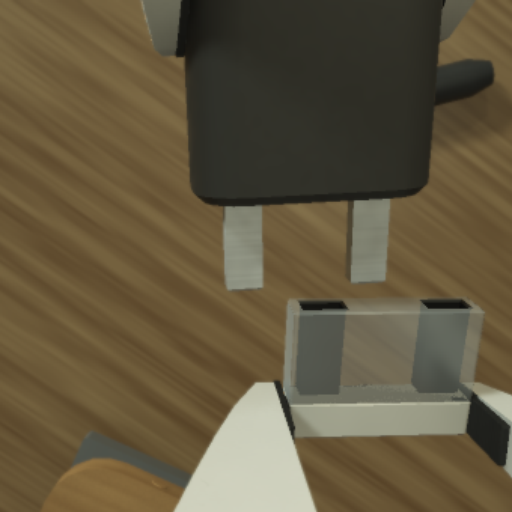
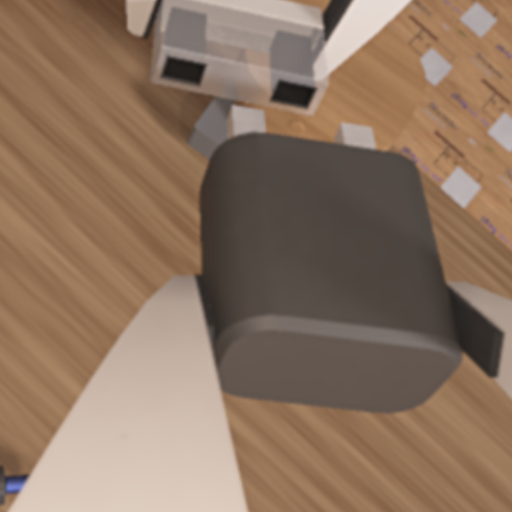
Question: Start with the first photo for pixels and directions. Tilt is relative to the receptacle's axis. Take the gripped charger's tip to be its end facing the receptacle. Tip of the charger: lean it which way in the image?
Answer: Left

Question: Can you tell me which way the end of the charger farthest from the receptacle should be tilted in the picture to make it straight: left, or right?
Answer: Right

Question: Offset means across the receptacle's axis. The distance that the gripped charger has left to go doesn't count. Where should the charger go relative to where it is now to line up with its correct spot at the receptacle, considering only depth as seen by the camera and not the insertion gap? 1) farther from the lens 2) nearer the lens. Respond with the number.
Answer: 2

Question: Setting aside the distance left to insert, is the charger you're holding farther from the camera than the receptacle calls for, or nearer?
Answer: Farther

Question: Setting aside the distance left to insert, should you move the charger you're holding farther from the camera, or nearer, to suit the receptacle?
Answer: Nearer

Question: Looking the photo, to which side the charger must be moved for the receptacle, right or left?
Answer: Right
